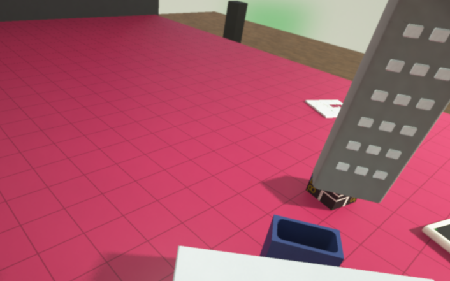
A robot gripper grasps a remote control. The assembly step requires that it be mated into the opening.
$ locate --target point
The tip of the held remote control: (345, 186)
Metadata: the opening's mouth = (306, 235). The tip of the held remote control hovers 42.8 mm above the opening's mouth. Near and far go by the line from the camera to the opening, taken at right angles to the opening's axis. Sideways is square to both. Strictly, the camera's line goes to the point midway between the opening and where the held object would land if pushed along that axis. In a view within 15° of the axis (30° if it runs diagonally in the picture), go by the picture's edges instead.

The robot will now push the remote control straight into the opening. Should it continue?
No. Swing the remote control's rear end 2° left and 5° away from the camera, pivoting on its bottom. Shift the remote control 7 mm left and 2 mm away from the camera. Then slide it straight in.
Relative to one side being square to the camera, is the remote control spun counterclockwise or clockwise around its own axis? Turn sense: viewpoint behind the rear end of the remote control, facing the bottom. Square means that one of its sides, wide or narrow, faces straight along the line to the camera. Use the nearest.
counterclockwise
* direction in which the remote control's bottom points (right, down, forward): [-0.07, 0.73, 0.68]
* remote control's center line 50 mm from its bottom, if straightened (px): (390, 93)
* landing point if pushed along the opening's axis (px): (317, 242)
